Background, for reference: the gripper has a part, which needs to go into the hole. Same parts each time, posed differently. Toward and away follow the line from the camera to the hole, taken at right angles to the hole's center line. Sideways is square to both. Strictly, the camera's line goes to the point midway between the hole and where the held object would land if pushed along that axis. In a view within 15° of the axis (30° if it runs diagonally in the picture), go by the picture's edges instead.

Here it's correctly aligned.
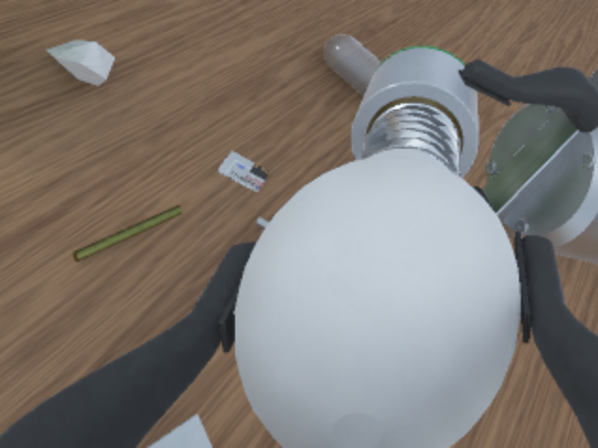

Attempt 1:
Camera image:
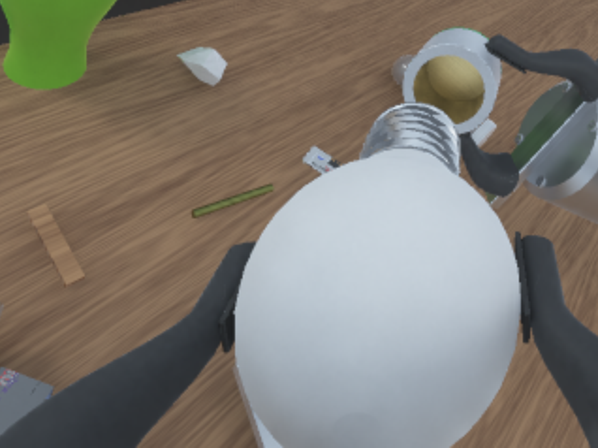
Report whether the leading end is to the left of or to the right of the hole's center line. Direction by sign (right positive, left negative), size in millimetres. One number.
-1.7

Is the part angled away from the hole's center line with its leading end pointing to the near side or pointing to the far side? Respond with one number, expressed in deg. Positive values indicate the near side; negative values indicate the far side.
2

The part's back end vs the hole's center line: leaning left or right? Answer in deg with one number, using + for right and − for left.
9

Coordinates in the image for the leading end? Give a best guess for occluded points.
[414, 143]

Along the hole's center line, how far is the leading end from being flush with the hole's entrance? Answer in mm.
55.8 mm

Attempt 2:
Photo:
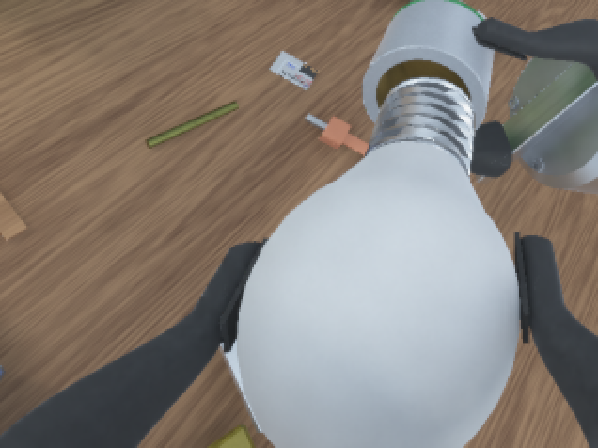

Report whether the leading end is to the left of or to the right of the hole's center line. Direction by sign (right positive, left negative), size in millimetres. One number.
2.5

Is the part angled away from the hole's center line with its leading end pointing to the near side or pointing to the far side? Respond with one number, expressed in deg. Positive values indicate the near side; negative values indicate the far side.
-1

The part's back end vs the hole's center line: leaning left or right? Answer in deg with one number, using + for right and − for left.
2

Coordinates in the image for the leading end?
[429, 113]

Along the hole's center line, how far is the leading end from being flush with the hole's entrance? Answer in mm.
5.7 mm

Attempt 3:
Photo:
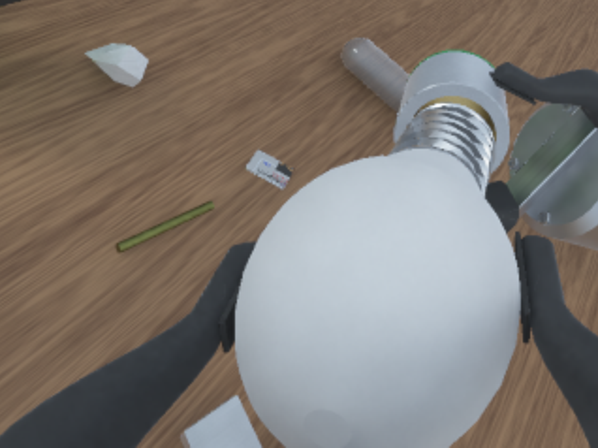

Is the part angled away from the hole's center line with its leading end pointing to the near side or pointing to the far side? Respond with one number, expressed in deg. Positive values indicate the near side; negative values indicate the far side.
1

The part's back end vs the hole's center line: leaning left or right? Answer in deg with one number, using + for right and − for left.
-10

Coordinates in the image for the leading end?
[450, 143]

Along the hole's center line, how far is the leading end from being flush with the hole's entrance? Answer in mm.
15.9 mm

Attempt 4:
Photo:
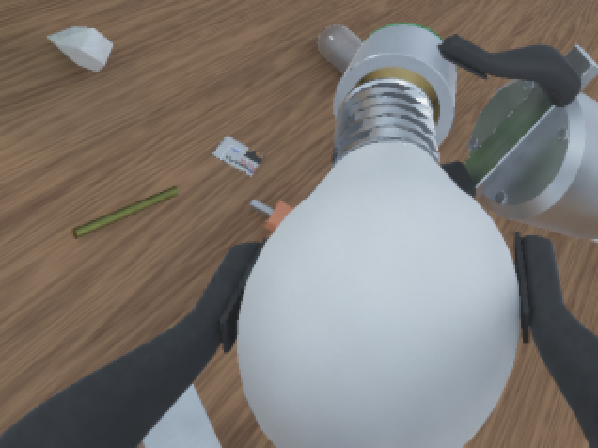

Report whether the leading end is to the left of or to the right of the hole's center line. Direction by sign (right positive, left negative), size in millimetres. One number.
-1.7

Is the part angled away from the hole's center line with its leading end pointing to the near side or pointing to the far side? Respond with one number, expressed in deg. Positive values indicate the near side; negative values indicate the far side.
9

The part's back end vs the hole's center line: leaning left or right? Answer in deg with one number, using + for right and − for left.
11

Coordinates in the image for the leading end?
[386, 115]

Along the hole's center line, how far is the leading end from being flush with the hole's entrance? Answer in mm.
13.4 mm
